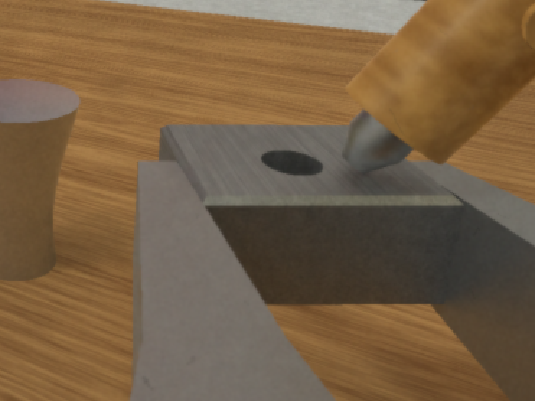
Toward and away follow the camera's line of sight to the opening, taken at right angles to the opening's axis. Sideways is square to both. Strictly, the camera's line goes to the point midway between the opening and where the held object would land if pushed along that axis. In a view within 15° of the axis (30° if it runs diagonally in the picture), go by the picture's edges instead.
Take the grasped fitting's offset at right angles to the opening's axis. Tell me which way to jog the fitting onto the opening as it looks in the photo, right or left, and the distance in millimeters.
Left, 8 millimeters
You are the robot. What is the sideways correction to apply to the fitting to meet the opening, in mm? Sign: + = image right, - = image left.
-8 mm
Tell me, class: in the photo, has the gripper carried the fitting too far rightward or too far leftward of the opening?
It has carried it too far rightward.
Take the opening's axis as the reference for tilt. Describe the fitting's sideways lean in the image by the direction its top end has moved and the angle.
Right, 33°
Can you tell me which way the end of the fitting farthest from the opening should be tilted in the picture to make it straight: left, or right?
Left
